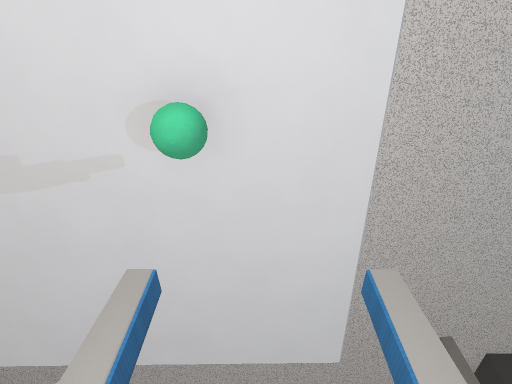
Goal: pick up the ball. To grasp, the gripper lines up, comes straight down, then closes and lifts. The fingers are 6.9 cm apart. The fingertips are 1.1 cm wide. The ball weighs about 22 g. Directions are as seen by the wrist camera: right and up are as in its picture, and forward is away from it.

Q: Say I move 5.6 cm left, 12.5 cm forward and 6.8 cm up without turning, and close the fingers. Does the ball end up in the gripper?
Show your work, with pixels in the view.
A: Open fingertips: (139, 141) and (229, 141)
Their height above the table: 2.0 cm
Way in: clear.
The fingers overlap it by 2.1 cm from their tips.
Width at the pads: 4.0 cm
Once gripped, the pads press on it about 10° from head-on.
Weight: about 22 g
Center of mass: (179, 131), 0.8 cm horizontally from the middle of where it's gripped
The pads can hold that.
Answer: Yes

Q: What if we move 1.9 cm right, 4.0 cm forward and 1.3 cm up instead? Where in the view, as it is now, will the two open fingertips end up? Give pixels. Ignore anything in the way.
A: (227, 227) and (372, 227)

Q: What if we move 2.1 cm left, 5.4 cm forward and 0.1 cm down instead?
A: (153, 250) and (284, 250)

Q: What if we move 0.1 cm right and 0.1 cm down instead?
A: (162, 284) and (366, 284)

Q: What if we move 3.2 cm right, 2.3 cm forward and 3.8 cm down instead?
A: (253, 356) and (420, 357)

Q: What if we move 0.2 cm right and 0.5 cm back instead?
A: (160, 284) and (374, 285)
